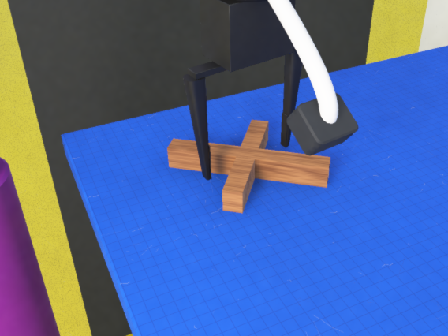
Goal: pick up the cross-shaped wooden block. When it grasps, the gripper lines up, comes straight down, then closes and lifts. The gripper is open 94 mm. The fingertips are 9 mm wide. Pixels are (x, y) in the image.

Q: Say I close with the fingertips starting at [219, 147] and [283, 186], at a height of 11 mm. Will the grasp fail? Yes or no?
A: No
